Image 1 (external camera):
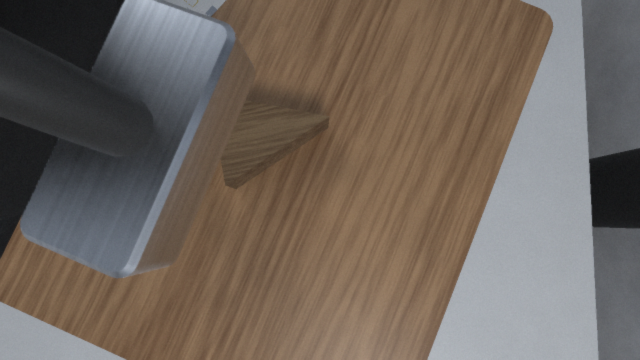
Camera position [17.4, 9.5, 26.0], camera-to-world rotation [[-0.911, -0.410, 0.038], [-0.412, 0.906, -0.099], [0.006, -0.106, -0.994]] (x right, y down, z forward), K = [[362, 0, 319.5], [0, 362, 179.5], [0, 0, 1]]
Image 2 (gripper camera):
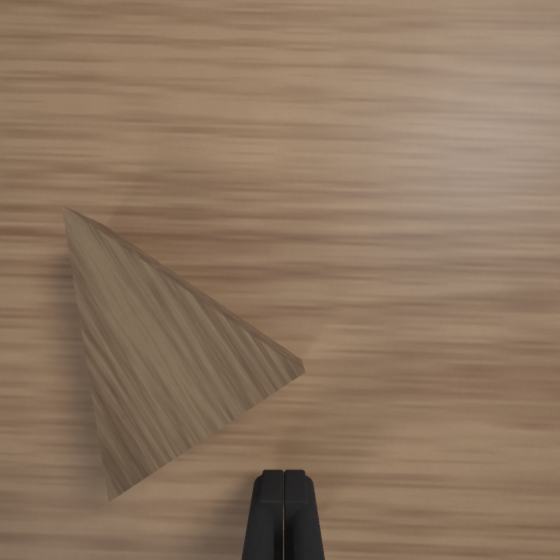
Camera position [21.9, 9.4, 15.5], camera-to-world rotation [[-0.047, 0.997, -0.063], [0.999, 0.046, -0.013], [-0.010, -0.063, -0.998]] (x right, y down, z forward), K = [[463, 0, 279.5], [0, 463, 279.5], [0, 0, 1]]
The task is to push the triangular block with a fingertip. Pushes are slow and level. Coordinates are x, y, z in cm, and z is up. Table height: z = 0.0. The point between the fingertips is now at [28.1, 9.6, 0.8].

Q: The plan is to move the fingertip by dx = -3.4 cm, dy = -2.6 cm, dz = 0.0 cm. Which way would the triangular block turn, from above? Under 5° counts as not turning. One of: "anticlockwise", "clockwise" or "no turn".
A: no turn

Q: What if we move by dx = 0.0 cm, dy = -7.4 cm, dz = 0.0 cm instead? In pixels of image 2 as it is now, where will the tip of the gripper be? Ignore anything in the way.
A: [43, 497]
